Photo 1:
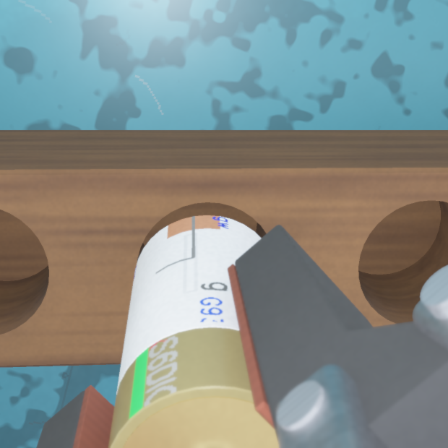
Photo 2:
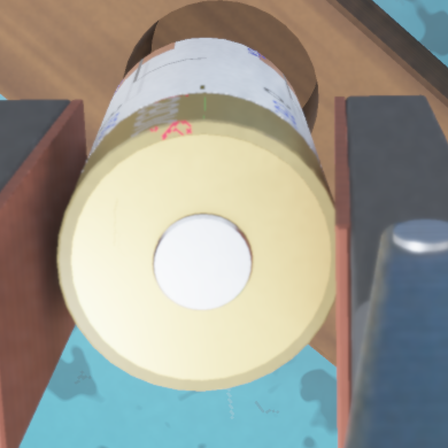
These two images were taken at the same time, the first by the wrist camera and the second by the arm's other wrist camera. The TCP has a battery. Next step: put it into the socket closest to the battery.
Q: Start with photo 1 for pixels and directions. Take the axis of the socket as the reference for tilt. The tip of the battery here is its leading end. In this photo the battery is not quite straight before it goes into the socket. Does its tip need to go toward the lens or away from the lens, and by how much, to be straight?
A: Away from the lens, 5°
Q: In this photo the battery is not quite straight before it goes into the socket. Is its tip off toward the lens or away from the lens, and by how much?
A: Toward the lens, 5°
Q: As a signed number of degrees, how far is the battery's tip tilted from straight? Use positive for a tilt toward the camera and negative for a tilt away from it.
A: +5°
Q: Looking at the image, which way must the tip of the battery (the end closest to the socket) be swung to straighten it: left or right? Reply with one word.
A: left
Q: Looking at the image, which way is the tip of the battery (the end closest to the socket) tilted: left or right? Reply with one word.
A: right
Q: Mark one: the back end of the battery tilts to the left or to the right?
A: left
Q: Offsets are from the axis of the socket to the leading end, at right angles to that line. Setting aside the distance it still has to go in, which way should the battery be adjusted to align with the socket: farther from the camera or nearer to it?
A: Farther
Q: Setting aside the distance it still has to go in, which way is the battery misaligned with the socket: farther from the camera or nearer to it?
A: Nearer
